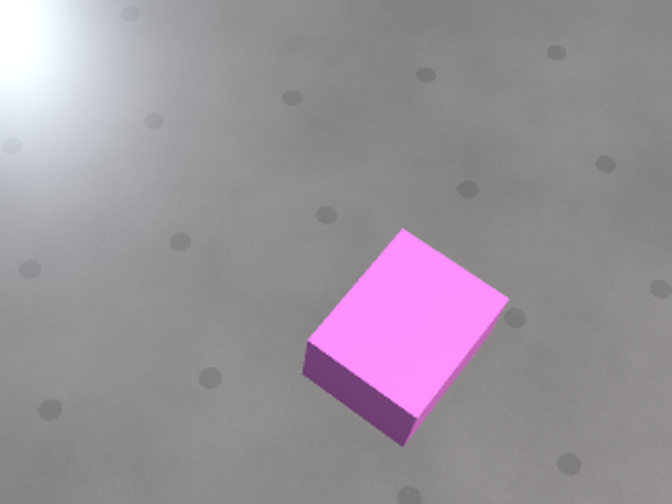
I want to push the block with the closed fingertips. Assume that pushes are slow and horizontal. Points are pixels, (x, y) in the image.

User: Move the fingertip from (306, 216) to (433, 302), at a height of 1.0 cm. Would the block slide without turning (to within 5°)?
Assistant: No.
